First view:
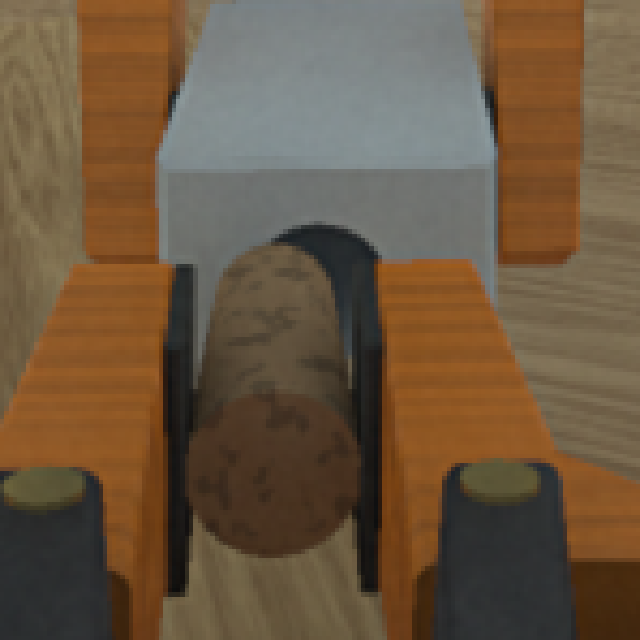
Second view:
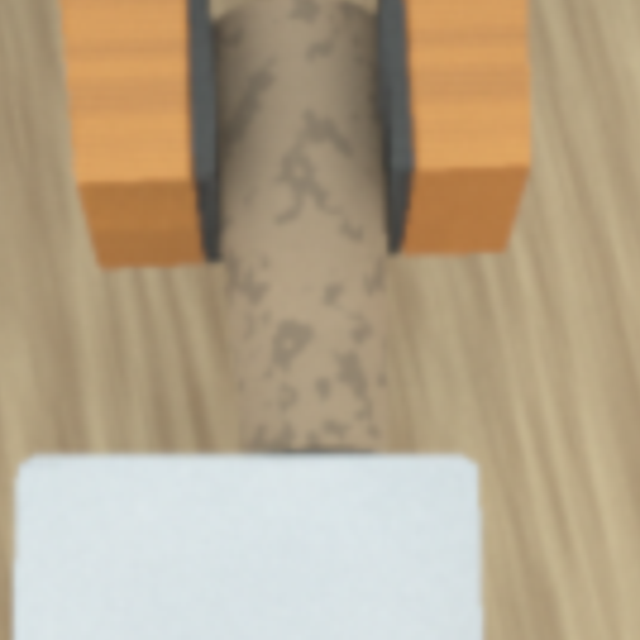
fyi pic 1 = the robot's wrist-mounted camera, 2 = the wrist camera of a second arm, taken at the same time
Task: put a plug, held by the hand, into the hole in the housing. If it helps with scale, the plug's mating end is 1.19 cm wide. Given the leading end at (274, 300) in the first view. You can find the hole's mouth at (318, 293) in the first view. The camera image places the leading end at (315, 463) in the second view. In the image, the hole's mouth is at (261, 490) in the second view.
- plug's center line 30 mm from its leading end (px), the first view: (273, 452)
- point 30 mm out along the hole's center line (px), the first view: (310, 436)
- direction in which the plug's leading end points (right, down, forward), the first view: [-0.06, -0.16, 0.98]
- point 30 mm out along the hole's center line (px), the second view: (261, 96)
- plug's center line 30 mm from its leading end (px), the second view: (296, 74)
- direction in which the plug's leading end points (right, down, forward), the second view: [0.06, 0.96, -0.26]
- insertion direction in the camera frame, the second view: [0.01, 0.97, -0.25]
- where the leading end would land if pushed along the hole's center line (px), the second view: (315, 490)
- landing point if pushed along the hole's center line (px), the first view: (275, 293)
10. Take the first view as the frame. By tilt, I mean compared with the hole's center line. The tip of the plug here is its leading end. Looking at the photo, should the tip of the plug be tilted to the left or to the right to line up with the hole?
To the right.
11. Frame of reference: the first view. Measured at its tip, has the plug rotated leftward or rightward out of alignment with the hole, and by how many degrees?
Leftward, 3°
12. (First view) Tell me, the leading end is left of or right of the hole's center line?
left
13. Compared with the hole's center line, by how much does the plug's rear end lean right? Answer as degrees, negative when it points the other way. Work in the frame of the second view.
-2
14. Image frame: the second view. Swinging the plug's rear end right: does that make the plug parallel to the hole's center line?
yes
